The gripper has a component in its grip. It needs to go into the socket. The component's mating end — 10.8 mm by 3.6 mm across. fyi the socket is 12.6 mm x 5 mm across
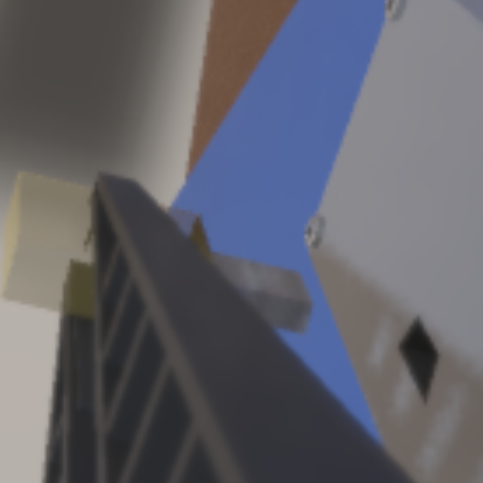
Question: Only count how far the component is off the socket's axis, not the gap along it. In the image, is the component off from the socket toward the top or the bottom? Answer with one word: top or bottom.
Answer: top
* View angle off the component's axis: 71°
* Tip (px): (301,300)

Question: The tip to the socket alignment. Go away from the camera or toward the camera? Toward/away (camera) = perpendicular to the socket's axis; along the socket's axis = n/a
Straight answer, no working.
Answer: Toward

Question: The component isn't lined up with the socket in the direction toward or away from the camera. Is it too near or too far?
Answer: Too far

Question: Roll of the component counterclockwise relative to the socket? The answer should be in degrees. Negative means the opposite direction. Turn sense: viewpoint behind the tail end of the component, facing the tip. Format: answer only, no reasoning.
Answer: 0

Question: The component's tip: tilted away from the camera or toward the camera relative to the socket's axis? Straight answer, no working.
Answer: Away

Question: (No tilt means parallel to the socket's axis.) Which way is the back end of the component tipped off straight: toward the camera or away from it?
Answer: The back end is tipped toward the camera.
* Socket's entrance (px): (419,354)
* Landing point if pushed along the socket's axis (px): (418,326)
